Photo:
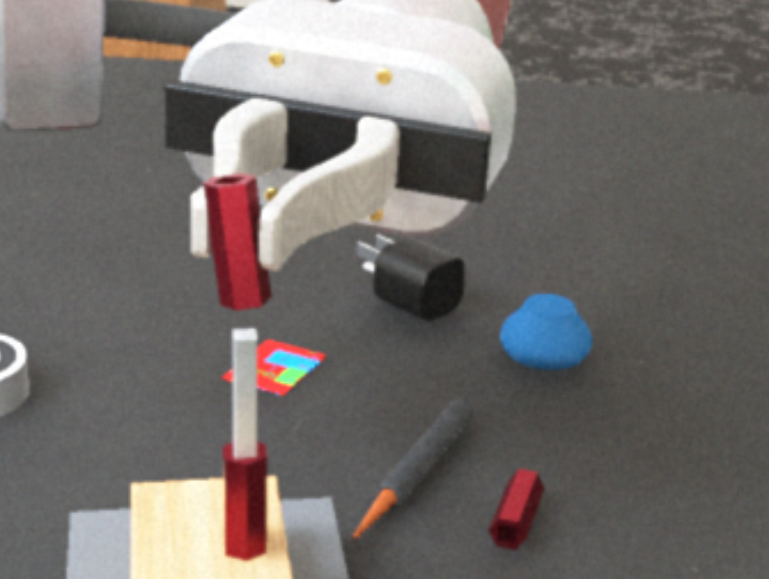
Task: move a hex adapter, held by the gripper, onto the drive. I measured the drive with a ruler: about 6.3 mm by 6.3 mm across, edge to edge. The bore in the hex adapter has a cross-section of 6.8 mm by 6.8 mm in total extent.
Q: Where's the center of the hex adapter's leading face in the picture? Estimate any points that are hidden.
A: [246, 302]
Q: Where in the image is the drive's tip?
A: [244, 334]
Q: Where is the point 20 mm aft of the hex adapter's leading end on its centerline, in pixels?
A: [236, 230]
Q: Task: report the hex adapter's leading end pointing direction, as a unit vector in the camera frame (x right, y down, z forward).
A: [0.08, 0.93, 0.35]
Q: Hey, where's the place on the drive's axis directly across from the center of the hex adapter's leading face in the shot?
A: [244, 296]
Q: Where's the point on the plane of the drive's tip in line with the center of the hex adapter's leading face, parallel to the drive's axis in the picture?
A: [246, 340]
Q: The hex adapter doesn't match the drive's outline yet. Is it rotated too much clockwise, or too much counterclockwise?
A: It's rotated too much clockwise.
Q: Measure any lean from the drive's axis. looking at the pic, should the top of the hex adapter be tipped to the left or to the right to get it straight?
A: right
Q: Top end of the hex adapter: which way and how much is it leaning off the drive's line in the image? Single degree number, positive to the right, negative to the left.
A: -7°
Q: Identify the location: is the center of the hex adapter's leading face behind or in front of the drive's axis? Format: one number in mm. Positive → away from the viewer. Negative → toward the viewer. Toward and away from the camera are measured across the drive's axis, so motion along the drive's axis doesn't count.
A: -3.3
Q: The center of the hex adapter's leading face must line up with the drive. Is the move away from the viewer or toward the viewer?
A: Away
